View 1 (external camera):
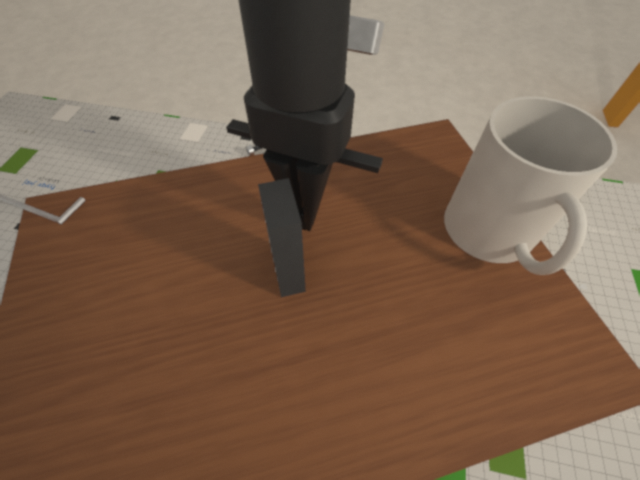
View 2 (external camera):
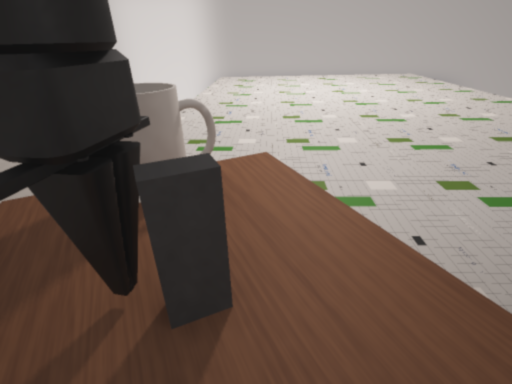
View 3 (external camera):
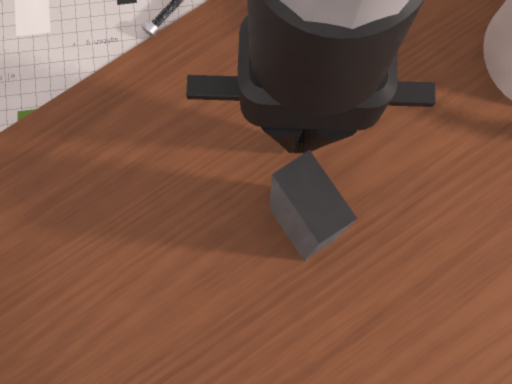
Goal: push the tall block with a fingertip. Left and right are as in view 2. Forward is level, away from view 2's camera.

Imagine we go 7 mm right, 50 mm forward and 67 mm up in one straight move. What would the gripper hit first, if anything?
Nothing
